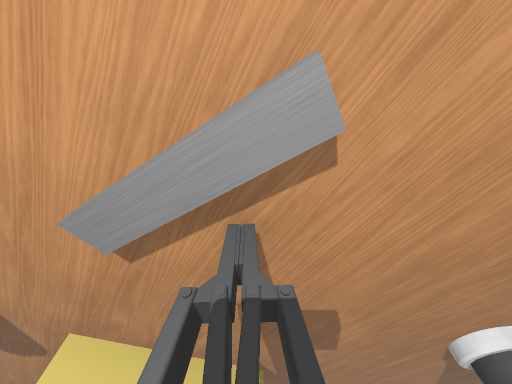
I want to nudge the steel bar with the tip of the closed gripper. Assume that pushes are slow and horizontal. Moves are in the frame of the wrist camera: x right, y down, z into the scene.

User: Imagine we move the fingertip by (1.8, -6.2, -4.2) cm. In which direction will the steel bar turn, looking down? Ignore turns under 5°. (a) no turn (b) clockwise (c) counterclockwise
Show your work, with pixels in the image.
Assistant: The push goes from (242, 235) to (274, 122).
In the image, it goes mostly up.
The center of mass is at (183, 178).
The push's line passes right of the center of mass.
Pushing up, right of the center of mass, turns it counterclockwise.
Answer: c

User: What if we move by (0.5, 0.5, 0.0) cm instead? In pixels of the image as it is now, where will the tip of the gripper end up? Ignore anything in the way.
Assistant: (249, 242)

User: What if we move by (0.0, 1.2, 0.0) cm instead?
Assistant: (242, 252)
